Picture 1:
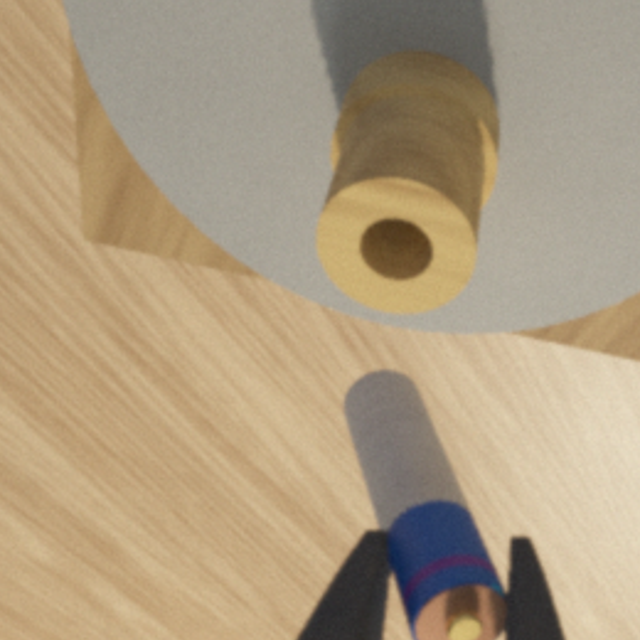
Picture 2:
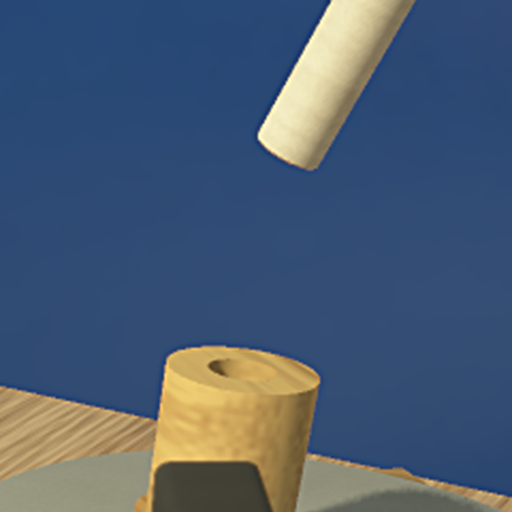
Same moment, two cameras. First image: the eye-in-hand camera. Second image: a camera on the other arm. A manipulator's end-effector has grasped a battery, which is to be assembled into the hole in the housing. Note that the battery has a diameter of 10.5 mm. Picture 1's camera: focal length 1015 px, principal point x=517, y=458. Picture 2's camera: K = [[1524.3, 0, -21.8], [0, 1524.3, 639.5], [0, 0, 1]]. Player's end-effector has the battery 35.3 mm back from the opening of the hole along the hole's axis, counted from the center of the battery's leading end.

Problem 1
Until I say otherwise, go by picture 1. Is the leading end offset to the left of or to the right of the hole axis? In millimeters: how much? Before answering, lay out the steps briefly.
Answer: Leading end at x=381, y=402, hole at x=396, y=249
Gap along the axis ≈ 35.3 mm
Pushed straight in, it lands at x=409, y=252
Its miss has a component of 13.7 px to the right
Scale that way ≈ 6.39 px/mm
Offset = 13.7 / 6.39 = 2.1 mm
Final answer: Right, 2.1 mm
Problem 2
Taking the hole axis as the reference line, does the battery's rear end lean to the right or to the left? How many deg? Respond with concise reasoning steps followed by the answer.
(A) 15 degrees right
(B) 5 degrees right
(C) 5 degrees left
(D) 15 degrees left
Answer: Leading end at x=381, y=402
30 mm back along its center line: x=431, y=538
If it were straight, that would be at x=348, y=581
The difference has a component of 71.7 px to the right
At about 8.96 px/mm, that's 71.7 / 8.96 = 8.0 mm
Its rear end leans asin(8.0 / 30) = 15° that way, so its leading end points to the left
Final answer: A
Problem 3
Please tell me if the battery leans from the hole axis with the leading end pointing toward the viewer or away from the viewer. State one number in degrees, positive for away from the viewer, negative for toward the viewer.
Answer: 15
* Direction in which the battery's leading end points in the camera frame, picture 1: [-0.29, -0.54, 0.79]
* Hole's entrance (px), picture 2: x=242, y=369
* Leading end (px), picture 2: x=286, y=152
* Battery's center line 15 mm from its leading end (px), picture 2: x=338, y=61
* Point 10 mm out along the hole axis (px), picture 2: x=252, y=310
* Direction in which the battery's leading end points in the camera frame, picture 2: [-0.40, 0.72, 0.56]
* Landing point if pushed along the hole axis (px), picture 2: x=249, y=373
